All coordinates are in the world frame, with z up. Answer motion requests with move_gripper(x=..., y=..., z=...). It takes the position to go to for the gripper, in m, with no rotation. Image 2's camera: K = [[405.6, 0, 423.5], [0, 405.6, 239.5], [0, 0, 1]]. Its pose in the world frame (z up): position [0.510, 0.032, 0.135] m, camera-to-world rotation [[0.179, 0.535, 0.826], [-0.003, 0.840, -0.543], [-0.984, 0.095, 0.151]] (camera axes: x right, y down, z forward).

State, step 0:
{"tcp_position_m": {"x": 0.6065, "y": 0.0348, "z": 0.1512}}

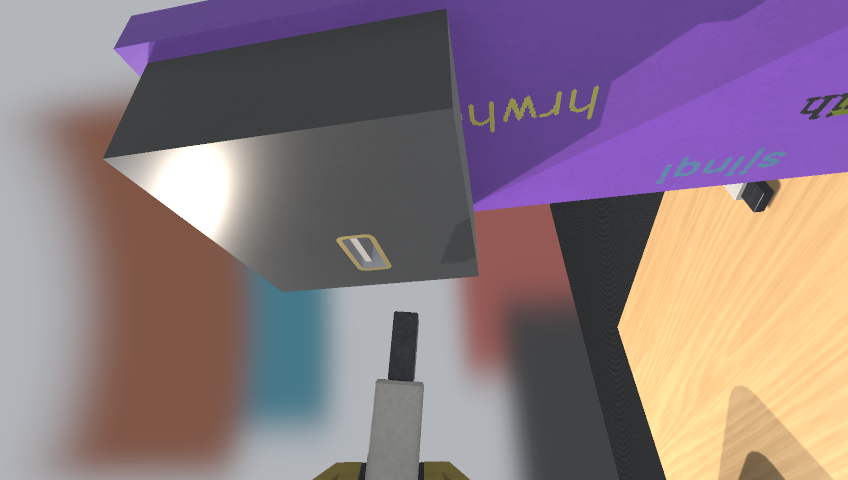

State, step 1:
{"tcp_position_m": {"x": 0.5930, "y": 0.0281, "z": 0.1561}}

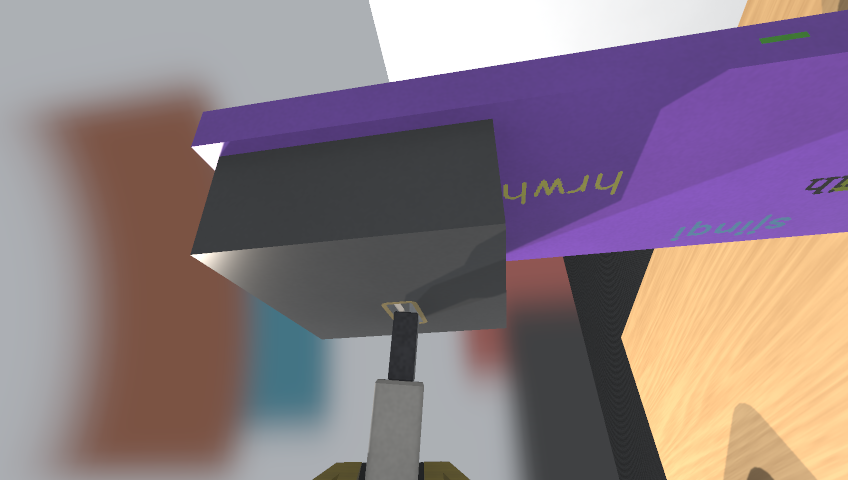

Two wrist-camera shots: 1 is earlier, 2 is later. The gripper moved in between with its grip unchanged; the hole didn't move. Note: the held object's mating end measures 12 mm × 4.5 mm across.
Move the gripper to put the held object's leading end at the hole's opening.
move_gripper(x=0.5949, y=0.0267, z=0.1569)
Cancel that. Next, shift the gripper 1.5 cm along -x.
move_gripper(x=0.5780, y=0.0281, z=0.1561)
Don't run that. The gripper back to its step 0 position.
move_gripper(x=0.6065, y=0.0348, z=0.1512)
